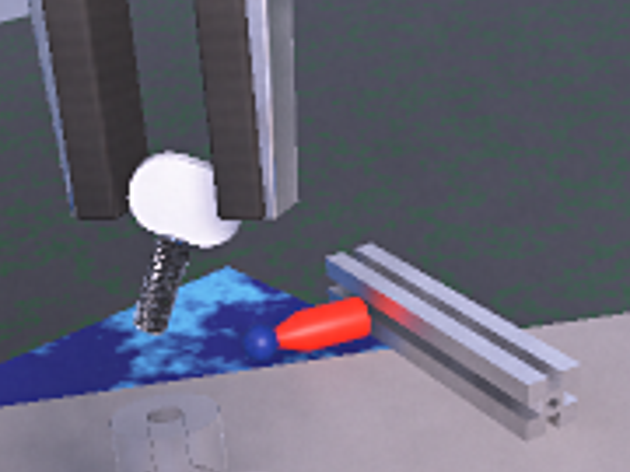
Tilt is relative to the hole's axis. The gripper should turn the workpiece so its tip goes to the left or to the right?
So the tip goes to the right.
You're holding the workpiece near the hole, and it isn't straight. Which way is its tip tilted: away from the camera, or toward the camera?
away
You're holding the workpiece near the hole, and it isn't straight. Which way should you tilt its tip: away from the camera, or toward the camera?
toward
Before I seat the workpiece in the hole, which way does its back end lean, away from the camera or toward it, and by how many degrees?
Toward the camera, by 10 degrees.
